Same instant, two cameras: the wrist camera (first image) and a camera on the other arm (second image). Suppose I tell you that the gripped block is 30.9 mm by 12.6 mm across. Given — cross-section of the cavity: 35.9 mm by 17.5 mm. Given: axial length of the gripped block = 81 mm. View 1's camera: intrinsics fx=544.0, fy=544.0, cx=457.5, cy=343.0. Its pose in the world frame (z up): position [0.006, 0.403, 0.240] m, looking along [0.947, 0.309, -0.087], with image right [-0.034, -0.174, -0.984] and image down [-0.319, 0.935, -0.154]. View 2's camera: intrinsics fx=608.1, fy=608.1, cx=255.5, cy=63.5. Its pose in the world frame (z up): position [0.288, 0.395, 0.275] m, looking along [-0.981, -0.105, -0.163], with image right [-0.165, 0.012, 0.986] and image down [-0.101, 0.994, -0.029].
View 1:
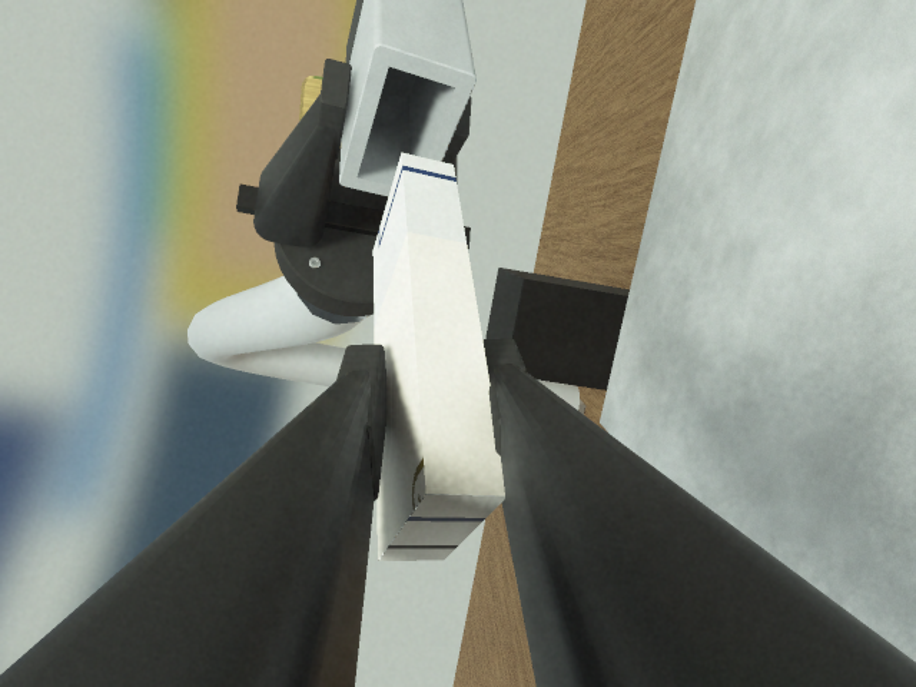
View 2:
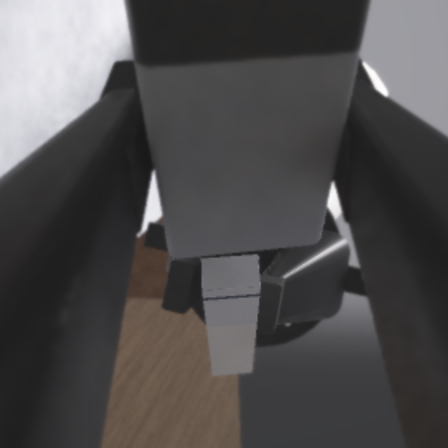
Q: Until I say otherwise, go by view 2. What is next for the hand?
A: Tilt the gripped block's back end 4° closer to the camera, pivoting on its leading end. Then slide it straight in.
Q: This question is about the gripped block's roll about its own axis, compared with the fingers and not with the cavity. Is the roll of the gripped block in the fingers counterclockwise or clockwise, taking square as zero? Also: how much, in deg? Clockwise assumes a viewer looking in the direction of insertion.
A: Clockwise, 18°
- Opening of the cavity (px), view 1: [402, 135]
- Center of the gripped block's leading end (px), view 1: [410, 210]
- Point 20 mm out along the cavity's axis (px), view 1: [404, 184]
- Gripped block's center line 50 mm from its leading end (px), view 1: [423, 374]
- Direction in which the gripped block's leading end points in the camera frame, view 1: [-0.10, -0.79, 0.60]
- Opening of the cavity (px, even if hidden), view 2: [234, 146]
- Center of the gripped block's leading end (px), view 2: [227, 220]
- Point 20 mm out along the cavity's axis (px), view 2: [234, 198]
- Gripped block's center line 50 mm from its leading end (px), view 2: [228, 292]
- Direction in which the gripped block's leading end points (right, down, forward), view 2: [0.03, -0.63, -0.78]
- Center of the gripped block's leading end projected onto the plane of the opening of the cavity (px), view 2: [225, 151]
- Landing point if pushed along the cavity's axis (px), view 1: [407, 140]
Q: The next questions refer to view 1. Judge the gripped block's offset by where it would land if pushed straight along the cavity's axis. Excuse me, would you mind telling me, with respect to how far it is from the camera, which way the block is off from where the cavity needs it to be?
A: Too far from the camera
